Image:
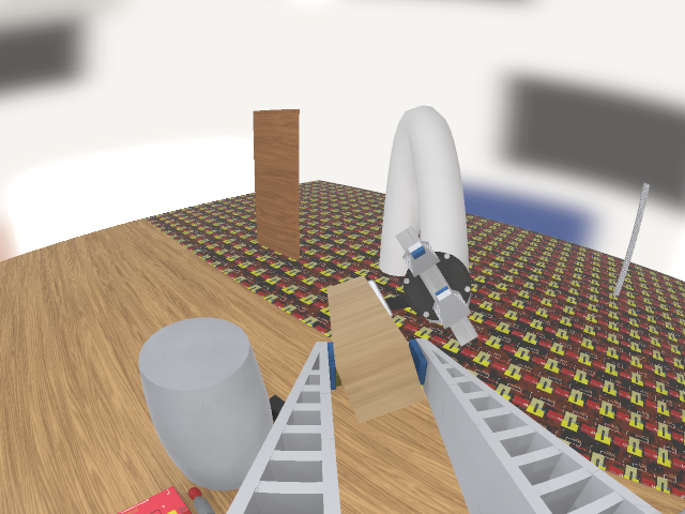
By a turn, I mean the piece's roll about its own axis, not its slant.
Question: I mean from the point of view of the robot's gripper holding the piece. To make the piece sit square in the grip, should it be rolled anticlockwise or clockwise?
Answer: clockwise
